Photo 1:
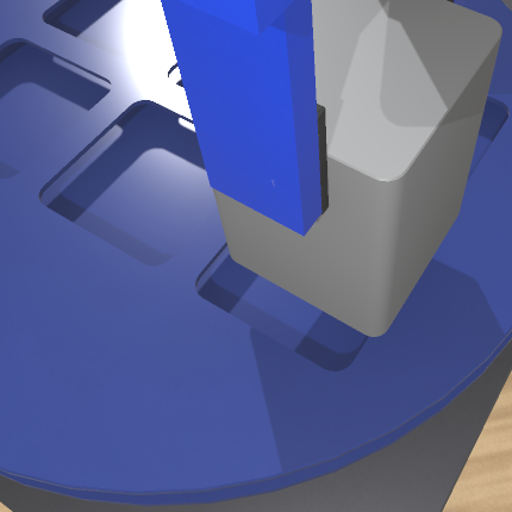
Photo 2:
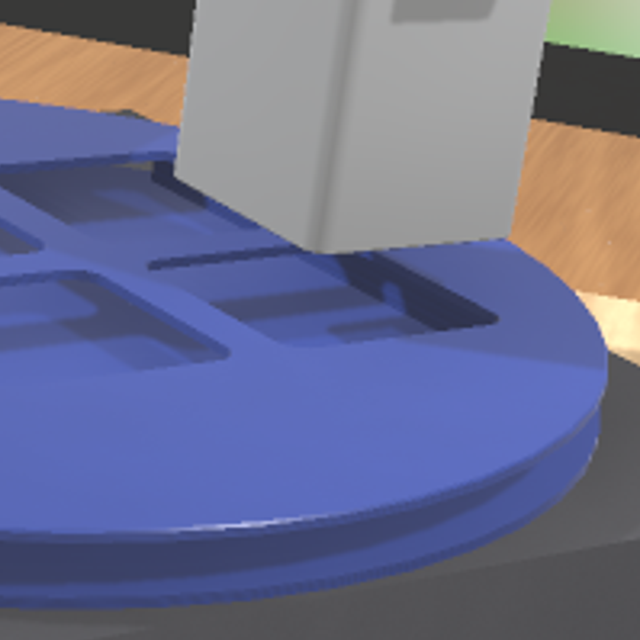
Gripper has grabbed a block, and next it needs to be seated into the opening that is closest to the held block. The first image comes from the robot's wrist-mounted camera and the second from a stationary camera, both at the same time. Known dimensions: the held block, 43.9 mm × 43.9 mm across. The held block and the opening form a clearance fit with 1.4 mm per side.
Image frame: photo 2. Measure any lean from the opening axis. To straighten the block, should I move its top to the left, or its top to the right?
Top to the left
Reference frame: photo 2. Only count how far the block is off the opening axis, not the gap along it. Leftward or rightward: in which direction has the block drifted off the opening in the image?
Rightward
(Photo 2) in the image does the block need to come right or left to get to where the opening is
left
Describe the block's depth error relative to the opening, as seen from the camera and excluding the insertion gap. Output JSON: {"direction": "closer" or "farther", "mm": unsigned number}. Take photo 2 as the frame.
{"direction": "farther", "mm": 9}
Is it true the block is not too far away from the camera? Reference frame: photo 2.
No
